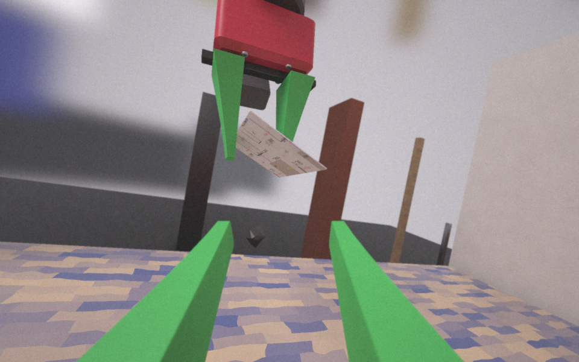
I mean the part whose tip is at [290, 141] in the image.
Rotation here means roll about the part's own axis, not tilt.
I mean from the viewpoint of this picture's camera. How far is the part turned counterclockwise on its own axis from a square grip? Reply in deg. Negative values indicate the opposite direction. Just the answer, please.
-28

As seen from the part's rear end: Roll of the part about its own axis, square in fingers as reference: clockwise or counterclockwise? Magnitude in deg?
Counterclockwise, 28°

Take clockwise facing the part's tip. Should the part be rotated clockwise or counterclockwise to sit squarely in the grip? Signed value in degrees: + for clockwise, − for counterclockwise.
-28
